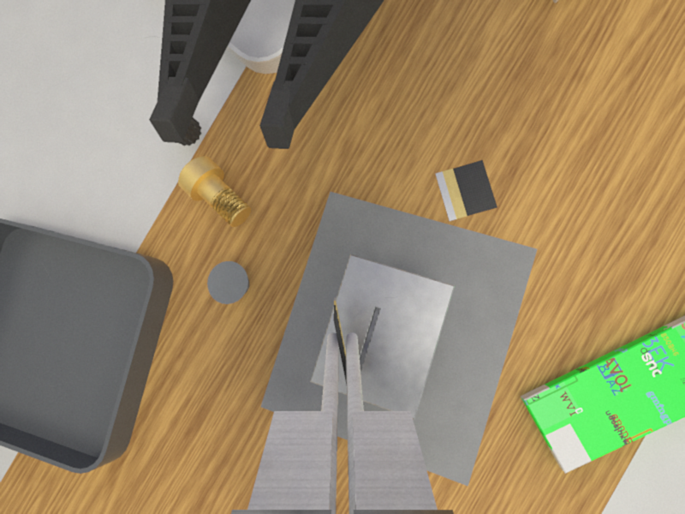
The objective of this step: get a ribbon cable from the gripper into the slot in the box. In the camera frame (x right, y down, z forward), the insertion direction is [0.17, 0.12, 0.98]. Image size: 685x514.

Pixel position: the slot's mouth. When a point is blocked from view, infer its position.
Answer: [366, 343]
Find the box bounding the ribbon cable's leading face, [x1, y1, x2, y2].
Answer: [334, 298, 349, 364]
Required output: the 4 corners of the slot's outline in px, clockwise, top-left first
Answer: [375, 307], [380, 308], [357, 381], [352, 379]
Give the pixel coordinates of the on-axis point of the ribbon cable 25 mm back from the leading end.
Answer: [341, 356]
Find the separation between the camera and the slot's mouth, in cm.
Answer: 20.2 cm
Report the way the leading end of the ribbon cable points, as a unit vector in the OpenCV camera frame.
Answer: [0.00, -0.19, 0.98]
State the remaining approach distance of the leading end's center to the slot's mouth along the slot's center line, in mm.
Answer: Can't tell exactly from nearly end-on: probably 0 to 9 mm. A side view would help.
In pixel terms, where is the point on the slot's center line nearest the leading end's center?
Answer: [364, 344]
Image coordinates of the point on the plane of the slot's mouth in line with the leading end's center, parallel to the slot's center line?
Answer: [344, 331]
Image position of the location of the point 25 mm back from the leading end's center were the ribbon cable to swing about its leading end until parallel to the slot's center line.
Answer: [329, 334]
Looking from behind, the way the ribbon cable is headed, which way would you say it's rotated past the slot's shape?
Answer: Counterclockwise.
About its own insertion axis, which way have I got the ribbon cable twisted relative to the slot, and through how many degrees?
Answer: Counterclockwise, through 27 degrees.
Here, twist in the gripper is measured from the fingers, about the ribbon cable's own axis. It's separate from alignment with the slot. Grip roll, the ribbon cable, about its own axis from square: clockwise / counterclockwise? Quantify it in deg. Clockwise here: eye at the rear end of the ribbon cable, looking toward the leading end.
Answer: counterclockwise, 11°
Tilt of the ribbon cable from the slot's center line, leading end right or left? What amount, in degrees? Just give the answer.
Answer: left, 9°
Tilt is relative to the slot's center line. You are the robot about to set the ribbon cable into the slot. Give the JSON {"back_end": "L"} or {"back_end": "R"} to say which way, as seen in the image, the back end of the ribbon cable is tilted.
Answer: {"back_end": "R"}
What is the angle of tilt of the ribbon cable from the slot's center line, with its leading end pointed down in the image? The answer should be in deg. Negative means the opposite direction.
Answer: -18
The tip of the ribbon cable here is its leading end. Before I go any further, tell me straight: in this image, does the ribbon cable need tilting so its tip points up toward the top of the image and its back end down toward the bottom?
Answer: No
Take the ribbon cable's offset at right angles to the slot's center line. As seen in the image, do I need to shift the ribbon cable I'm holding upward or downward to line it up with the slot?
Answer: downward
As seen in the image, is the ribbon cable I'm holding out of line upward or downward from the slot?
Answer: upward
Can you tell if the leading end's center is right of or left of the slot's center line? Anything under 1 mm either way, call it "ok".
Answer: left
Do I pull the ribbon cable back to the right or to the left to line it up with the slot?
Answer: right
